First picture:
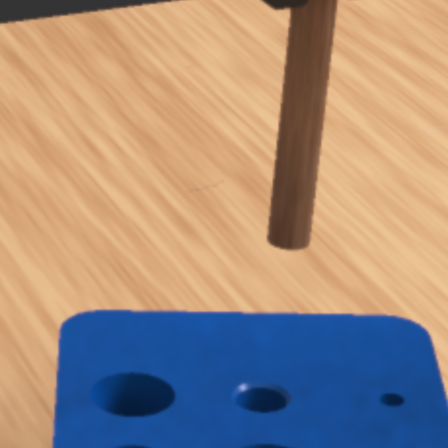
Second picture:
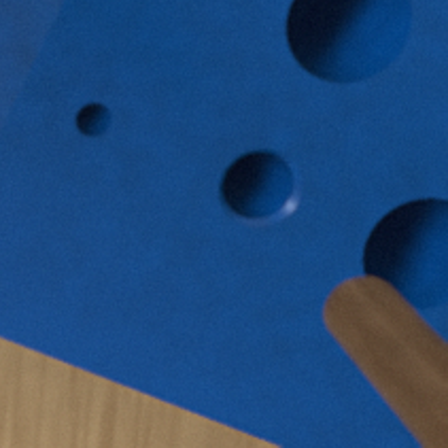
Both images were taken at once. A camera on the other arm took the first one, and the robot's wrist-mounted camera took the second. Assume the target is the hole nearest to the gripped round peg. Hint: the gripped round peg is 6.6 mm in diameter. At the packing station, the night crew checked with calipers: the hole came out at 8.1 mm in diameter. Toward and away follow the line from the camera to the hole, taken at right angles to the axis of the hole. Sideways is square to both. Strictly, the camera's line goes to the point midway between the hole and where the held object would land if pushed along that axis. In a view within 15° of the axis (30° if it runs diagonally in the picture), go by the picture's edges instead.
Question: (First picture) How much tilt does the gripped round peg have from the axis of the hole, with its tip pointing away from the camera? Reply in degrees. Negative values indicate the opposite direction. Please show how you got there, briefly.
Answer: If it were straight, the gripped round peg would be seen about 63° from end-on
It's seen about 64° from end-on
Its tail end leans 64 - 63 = 1° farther from the camera, so its tip points closer to the camera
Answer: -1
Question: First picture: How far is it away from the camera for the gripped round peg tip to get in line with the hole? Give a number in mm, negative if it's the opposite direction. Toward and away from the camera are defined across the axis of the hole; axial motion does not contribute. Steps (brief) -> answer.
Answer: The first picture: tip at [288, 240], hole at [261, 397]
The second picture: tip at [362, 311], hole at [260, 188]
Let g be the gap along the axis, d the offset away from the first picture's camera, and s the offset to the right in the first picture
s ≈ 2.7 mm
In the first picture it looks 24.5 mm out along the axis: 0.85 g + 0.52 d = 24.5
In the second picture it looks 1.4 mm across the axis (down is positive): 0.96 d + 0.27 s = 1.4
Solving: g = 28.4 mm, d = 0.7 mm
Answer: -0.7
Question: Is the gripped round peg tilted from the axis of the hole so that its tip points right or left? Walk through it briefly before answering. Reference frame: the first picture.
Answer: Tip at [288, 240]
30 mm back along its center line: [308, 59]
If it were straight, that would be at [300, 60]
The difference has a component of 7.9 px right
At about 6.84 px/mm, that's 7.9 / 6.84 = 1.2 mm
Its tail end leans asin(1.2 / 30) = 2° that way, so its tip points left
Answer: left
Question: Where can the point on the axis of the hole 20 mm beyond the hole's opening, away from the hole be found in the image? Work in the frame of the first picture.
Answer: [268, 288]
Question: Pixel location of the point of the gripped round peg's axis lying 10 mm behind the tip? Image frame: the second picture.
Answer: [418, 374]
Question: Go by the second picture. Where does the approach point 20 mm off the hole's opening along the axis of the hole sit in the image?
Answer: [346, 272]
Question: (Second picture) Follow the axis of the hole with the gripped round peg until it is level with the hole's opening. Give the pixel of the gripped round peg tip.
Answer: [236, 182]
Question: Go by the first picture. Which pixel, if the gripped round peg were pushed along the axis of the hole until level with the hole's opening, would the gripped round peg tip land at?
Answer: [278, 395]
